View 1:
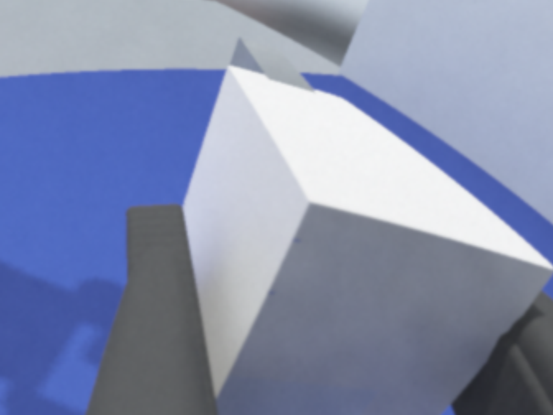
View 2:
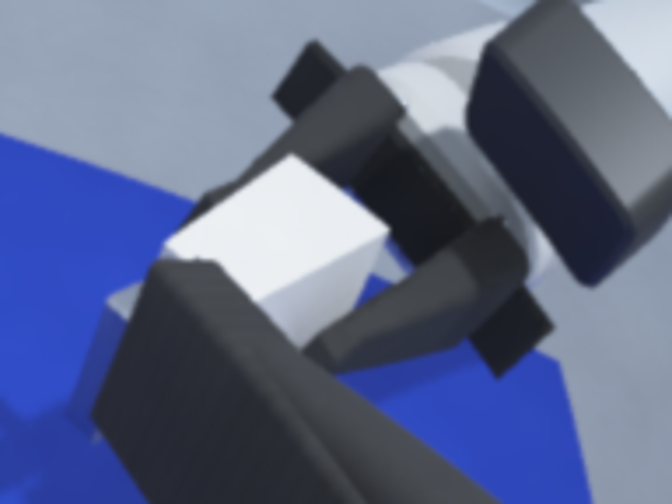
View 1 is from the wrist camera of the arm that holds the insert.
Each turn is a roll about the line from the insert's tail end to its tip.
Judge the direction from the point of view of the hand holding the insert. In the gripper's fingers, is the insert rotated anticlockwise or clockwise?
clockwise

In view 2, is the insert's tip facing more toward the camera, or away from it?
toward

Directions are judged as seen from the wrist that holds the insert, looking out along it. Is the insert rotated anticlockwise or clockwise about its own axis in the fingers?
clockwise
